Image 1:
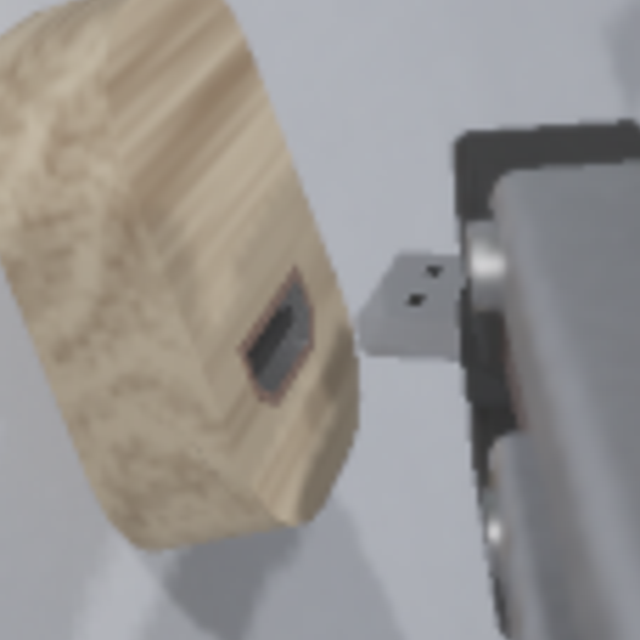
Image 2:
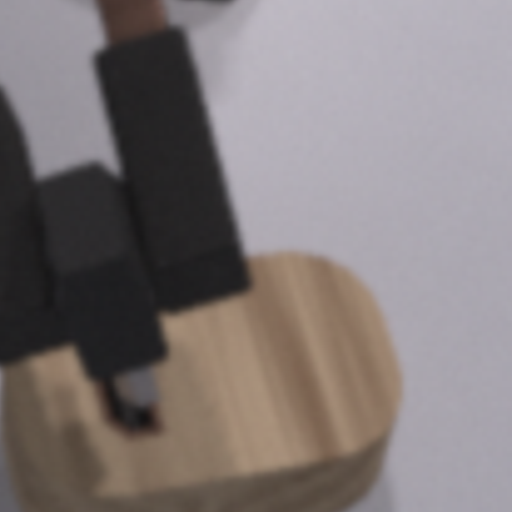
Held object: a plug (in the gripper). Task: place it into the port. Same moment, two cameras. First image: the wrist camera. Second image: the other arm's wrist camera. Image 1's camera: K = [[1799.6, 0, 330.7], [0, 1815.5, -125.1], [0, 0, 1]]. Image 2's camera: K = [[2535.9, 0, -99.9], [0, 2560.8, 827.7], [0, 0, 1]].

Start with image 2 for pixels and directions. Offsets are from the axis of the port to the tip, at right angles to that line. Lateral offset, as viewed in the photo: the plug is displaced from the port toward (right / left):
Right
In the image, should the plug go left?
Yes
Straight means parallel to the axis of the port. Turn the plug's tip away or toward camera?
toward
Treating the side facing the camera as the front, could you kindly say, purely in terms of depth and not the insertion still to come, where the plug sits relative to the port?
In front of it
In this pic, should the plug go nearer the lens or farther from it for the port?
Farther
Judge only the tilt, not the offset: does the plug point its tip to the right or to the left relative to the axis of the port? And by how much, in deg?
15° right
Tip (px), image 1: (378, 307)
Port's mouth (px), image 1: (282, 340)
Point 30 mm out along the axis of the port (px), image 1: (608, 267)
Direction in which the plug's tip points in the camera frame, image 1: [-0.96, 0.02, 0.29]
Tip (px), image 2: (131, 356)
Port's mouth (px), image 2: (121, 381)
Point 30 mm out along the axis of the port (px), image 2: (140, 219)
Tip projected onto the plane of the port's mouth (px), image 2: (126, 399)
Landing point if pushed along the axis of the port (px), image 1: (291, 327)
